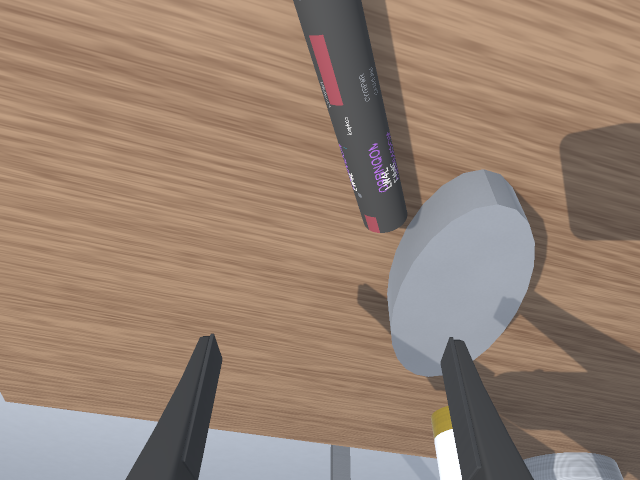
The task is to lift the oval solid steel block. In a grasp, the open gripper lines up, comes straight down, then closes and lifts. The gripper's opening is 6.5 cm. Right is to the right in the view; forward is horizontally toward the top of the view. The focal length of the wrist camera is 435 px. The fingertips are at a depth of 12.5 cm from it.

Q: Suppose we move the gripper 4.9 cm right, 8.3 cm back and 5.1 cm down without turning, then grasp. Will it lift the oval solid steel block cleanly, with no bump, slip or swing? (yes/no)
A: no
